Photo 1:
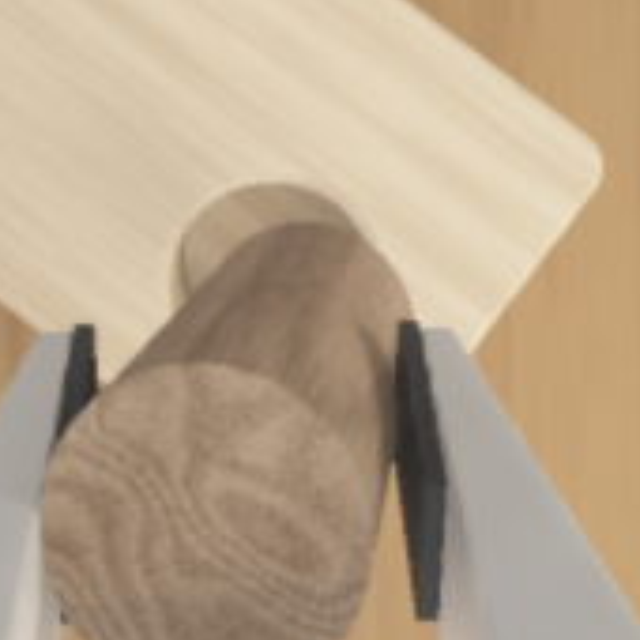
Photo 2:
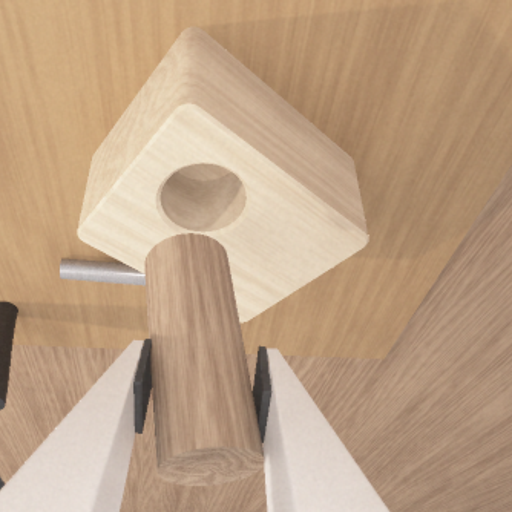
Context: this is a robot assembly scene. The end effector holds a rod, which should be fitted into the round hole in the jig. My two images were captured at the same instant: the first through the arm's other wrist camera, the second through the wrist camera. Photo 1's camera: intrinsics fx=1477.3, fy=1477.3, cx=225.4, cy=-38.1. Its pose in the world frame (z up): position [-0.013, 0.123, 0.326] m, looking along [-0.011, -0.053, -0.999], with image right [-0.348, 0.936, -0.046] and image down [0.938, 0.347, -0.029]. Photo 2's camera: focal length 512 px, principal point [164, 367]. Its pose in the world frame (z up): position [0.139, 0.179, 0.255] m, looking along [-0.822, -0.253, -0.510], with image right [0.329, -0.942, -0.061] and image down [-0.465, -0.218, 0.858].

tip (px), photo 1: [307, 329]
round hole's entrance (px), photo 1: [272, 287]
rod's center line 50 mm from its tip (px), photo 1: [239, 461]
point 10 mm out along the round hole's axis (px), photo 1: [271, 302]
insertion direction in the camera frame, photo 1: [0.05, 0.03, 1.00]
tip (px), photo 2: [186, 264]
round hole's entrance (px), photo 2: [203, 203]
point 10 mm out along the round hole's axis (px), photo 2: [202, 224]
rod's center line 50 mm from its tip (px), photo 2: [203, 405]
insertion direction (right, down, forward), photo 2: [0.06, -0.86, 0.51]
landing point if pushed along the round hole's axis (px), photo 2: [189, 203]
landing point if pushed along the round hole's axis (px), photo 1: [305, 286]
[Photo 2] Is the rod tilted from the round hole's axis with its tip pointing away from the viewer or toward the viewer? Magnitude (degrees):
away, 1°
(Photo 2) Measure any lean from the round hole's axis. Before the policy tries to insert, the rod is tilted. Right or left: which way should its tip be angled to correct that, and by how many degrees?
Right, 7 degrees
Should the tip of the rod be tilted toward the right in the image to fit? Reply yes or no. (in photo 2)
yes
